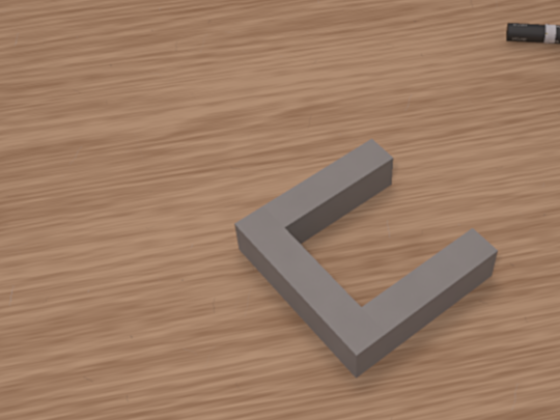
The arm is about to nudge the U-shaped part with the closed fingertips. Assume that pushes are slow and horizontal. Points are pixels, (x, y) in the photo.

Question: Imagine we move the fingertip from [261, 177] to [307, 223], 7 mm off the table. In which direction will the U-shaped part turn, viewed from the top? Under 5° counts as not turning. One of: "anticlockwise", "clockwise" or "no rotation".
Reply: no rotation
